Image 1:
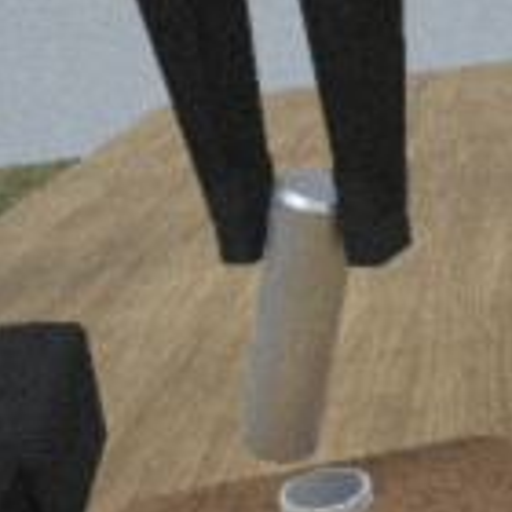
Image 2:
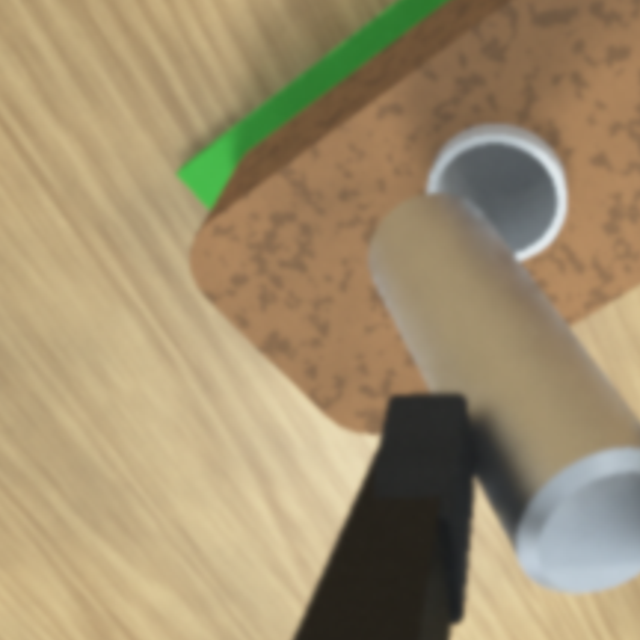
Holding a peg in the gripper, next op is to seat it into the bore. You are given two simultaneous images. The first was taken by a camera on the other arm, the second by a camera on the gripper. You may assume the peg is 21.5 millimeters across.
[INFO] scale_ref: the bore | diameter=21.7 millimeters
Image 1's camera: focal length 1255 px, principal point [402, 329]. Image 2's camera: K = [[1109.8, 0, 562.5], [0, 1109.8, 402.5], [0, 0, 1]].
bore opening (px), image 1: [324, 489]
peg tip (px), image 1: [277, 443]
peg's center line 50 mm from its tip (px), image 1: [303, 280]
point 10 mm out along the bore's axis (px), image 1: [318, 455]
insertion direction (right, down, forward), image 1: [0.14, 0.93, 0.34]
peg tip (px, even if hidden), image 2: [429, 248]
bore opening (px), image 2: [496, 201]
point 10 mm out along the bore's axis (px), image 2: [494, 226]
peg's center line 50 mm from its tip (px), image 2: [532, 411]
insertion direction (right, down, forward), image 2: [-0.01, -0.57, 0.82]
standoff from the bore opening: 13.7 mm
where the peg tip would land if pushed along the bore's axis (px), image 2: [436, 212]
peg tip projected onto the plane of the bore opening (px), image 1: [286, 489]
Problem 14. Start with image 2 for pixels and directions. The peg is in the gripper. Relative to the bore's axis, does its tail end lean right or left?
right
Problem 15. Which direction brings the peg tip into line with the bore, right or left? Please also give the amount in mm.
right, 10.2 mm
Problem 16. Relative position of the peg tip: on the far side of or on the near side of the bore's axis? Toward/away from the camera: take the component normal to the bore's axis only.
far side
